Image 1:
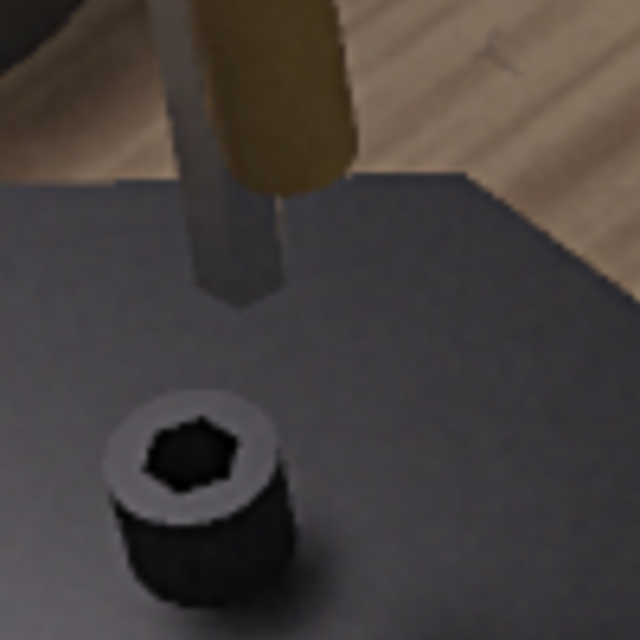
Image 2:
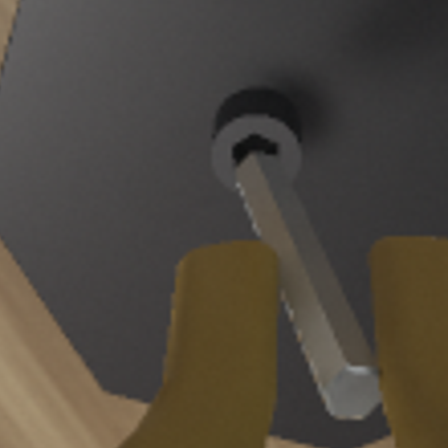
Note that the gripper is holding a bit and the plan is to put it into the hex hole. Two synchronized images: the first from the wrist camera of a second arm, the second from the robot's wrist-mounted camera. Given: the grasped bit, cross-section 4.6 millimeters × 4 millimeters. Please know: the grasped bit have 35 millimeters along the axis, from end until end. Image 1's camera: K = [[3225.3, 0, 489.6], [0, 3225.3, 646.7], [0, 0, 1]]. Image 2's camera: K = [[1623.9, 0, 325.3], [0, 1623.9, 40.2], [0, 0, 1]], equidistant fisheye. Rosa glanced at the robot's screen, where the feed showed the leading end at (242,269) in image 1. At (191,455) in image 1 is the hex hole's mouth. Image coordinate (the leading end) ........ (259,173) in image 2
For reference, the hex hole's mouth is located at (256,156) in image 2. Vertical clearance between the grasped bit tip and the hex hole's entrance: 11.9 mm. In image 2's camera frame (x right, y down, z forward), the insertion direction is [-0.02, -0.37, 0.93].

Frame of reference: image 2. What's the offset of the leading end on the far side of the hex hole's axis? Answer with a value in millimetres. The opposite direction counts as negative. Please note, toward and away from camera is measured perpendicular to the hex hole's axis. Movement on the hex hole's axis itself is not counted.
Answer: -4

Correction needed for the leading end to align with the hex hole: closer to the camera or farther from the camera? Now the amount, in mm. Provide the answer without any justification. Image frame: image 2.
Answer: farther, 4 mm
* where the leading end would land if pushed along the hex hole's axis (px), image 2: (261,115)

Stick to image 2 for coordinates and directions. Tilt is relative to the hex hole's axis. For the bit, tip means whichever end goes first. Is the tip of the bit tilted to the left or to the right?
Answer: The tip is tilted to the left.

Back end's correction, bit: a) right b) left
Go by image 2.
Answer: b

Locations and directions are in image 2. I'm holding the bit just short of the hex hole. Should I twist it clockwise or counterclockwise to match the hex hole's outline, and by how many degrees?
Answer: Clockwise, 9 degrees.

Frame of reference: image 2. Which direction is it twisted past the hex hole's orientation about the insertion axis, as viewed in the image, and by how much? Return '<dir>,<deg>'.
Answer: counterclockwise,9

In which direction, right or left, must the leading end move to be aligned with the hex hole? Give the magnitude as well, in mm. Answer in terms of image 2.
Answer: 0 mm
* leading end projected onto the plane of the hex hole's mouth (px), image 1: (278,442)
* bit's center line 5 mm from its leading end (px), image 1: (233,206)
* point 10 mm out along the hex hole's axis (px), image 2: (253,206)
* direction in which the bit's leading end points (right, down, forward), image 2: [-0.22, -0.34, 0.91]
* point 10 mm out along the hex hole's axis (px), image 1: (156,312)

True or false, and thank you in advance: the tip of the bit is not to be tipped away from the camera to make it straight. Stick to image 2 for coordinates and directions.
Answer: True

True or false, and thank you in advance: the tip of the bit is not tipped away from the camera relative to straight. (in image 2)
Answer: False
